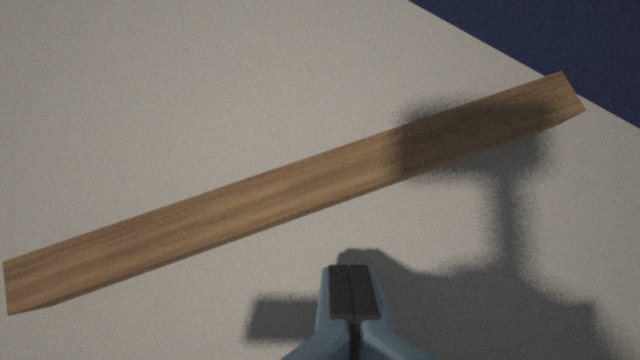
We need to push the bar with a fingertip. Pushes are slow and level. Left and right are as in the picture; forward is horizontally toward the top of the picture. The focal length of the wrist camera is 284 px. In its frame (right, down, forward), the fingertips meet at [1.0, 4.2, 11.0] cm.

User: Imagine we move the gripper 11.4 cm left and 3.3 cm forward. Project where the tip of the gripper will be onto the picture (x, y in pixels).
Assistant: [69, 205]

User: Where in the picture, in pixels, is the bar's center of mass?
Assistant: [312, 186]

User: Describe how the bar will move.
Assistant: It slides, and turns clockwise by about 15° (seen from above).
